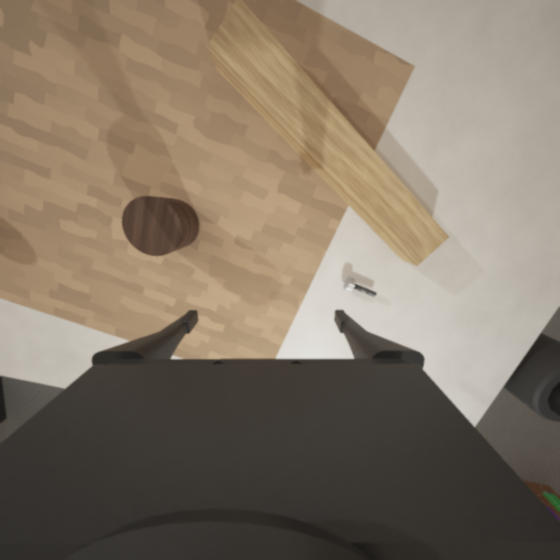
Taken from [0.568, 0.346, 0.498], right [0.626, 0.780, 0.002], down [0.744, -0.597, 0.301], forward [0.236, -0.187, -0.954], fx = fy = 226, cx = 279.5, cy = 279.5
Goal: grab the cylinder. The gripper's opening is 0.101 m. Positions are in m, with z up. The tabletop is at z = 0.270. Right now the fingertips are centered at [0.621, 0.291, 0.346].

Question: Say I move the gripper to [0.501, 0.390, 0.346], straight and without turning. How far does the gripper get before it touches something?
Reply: All the way

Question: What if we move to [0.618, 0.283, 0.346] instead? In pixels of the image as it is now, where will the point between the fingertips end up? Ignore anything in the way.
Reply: [255, 318]

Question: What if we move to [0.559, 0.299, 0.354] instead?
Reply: [212, 245]

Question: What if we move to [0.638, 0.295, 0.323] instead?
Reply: [284, 313]

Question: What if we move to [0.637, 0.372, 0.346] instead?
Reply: [370, 265]

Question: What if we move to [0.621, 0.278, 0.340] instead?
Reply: [254, 320]

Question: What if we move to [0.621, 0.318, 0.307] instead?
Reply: [292, 278]

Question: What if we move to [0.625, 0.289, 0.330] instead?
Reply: [268, 311]

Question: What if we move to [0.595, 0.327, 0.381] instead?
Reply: [283, 273]
